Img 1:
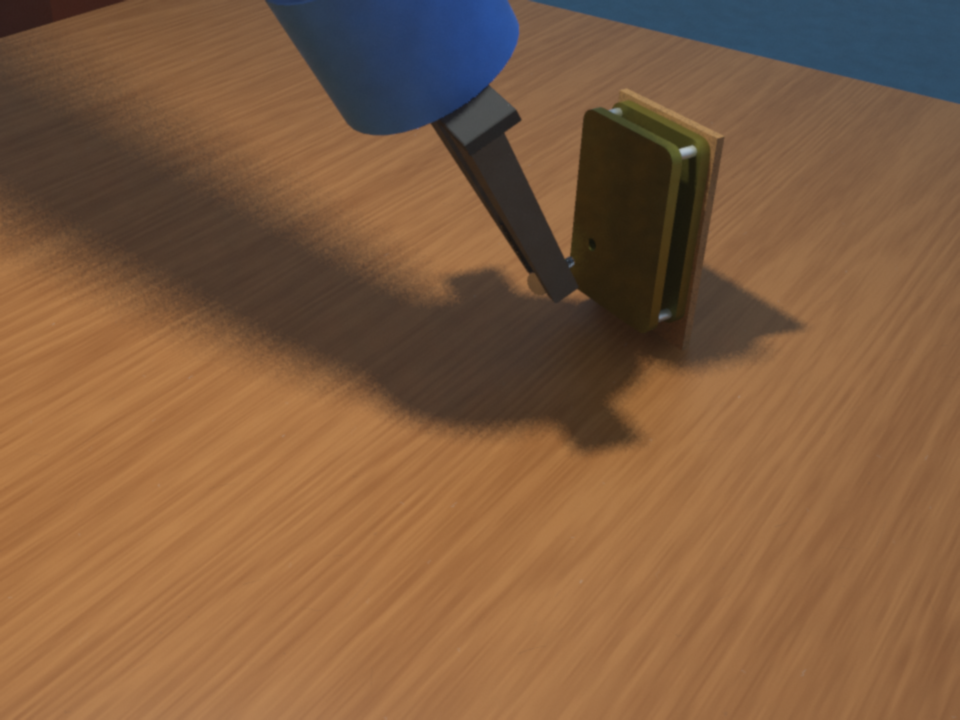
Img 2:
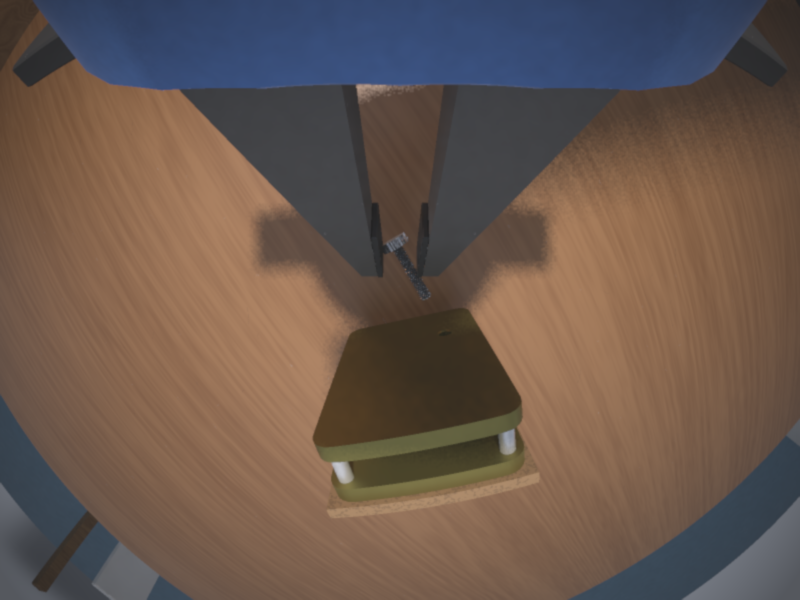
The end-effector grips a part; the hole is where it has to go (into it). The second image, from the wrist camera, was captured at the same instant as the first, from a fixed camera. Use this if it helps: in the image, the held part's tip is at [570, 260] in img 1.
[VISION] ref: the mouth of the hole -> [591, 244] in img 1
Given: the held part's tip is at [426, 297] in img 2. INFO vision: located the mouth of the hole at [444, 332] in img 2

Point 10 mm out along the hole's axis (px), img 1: [575, 249]
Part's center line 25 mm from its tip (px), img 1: [541, 280]
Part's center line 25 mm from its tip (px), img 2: [397, 247]
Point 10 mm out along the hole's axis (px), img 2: [440, 311]
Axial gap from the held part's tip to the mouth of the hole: 17.0 mm
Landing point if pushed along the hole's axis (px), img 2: [433, 333]
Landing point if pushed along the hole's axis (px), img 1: [597, 252]
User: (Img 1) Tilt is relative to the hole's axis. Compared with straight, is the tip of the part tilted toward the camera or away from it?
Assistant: The tip is tilted 14° away from the camera.
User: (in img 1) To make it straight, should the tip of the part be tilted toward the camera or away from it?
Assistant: The tip should be tilted 14° toward the camera.
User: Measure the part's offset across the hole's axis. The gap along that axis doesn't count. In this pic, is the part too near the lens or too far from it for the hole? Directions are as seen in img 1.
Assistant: Too near
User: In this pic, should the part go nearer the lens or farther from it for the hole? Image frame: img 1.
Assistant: Farther
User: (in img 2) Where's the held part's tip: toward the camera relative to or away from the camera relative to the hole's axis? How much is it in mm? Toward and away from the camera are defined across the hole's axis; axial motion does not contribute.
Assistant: Away, 2.2 mm
